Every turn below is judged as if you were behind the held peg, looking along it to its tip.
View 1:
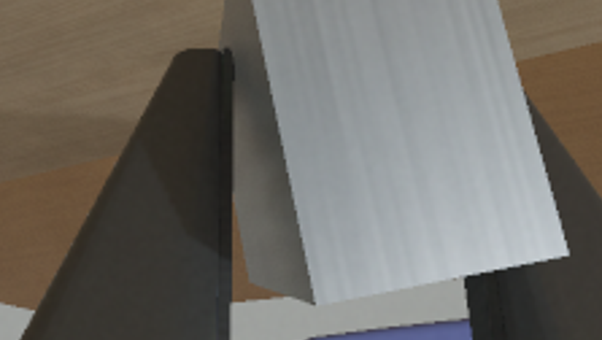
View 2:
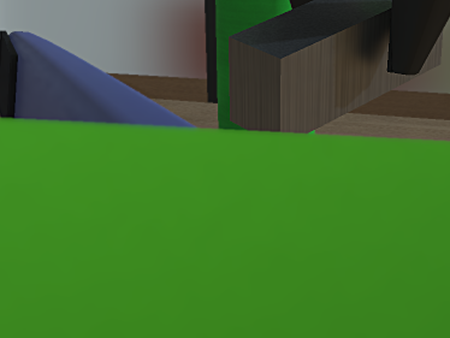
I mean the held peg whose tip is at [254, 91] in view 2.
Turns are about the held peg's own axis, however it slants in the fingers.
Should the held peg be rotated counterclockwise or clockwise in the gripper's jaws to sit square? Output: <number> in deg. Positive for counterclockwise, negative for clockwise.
-13
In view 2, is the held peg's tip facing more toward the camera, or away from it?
toward
